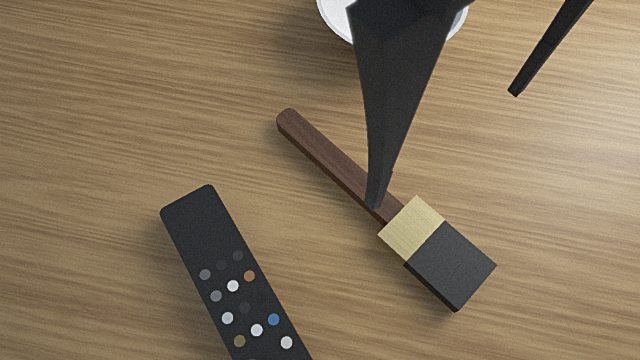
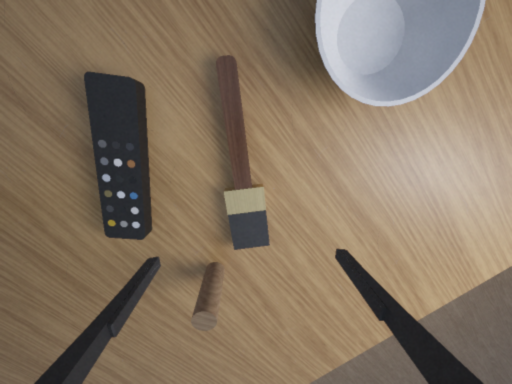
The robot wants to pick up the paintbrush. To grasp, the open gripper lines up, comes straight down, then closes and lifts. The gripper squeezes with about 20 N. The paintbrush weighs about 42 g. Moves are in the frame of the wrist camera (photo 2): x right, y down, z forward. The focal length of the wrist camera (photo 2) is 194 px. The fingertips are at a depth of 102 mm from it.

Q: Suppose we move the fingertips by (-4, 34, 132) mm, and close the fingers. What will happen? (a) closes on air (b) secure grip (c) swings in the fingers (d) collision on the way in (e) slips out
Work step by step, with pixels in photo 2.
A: Open fingertips: (211, 250) and (287, 247)
Their height above the table: 2 mm
Way in: clear.
Between the pads: nothing. They close 3 mm to the side of it.
Answer: a

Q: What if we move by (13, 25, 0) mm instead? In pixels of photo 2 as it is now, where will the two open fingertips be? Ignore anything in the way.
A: (185, 310) and (359, 300)

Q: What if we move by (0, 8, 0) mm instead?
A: (161, 276) and (335, 267)
